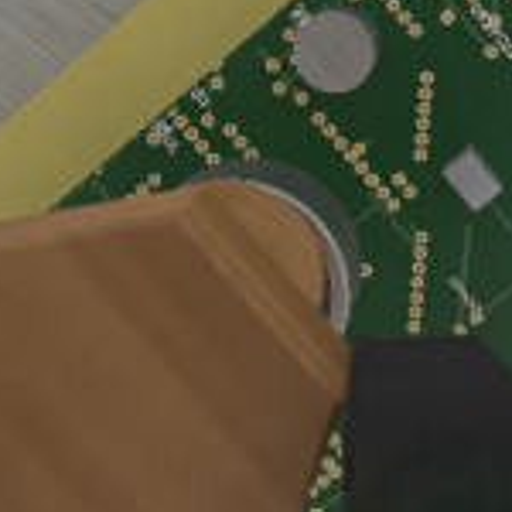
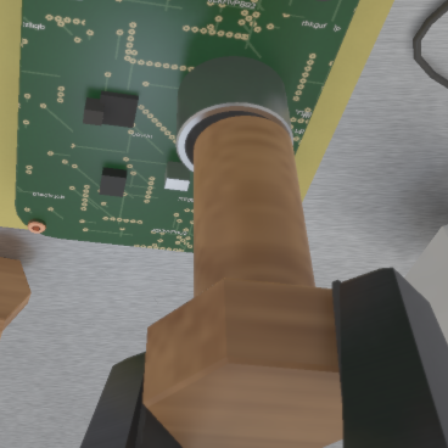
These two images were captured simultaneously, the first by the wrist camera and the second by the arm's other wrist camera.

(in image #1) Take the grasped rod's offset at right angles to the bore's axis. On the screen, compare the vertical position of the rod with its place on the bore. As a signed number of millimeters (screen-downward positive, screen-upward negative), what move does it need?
+1.8 mm

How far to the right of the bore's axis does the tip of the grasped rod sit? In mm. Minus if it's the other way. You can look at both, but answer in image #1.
-0.6
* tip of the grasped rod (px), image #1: (224, 277)
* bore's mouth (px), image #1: (232, 295)
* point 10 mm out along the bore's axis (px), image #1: (212, 324)
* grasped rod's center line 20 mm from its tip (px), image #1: (180, 336)
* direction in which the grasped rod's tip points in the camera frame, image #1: [0.06, -0.14, 0.99]
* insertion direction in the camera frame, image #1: [0.06, -0.14, 0.99]
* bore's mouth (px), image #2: (234, 146)
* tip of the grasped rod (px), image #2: (243, 150)
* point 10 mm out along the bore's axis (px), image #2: (237, 191)
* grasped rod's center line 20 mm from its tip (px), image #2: (250, 247)
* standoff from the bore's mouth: 0.1 mm
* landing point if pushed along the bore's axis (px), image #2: (243, 150)
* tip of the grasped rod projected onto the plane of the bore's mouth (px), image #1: (225, 276)

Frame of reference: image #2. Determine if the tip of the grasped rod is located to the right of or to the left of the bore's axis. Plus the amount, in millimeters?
right, 1.5 mm

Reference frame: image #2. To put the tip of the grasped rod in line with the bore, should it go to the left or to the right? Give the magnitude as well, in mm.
left, 1.5 mm
